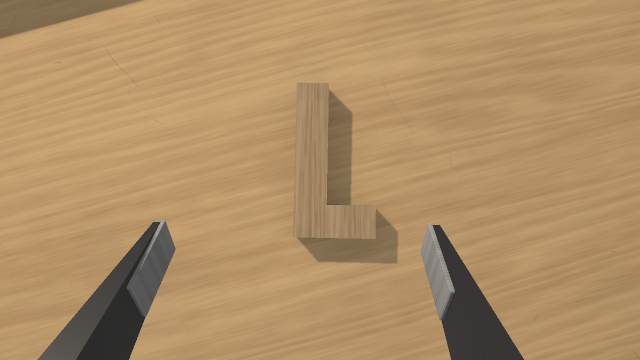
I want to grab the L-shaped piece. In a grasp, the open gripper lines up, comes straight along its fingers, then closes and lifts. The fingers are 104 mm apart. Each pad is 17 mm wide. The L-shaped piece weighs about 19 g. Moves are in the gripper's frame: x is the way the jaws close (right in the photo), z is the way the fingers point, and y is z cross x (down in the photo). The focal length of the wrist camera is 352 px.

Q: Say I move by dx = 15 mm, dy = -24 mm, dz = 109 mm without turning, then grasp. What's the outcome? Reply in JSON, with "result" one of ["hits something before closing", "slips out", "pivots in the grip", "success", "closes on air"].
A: {"result": "closes on air"}

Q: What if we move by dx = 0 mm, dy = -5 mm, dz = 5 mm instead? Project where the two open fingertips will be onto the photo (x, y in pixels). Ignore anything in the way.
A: (172, 216) and (423, 219)

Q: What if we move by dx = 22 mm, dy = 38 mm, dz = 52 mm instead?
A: (254, 215) and (429, 217)

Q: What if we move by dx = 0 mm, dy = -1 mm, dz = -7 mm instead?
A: (163, 246) and (428, 249)

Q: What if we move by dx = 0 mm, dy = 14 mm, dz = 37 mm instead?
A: (202, 201) and (402, 203)

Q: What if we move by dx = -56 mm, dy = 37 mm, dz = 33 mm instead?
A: (108, 236) and (296, 238)

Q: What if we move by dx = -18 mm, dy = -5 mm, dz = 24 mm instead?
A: (147, 188) and (374, 191)
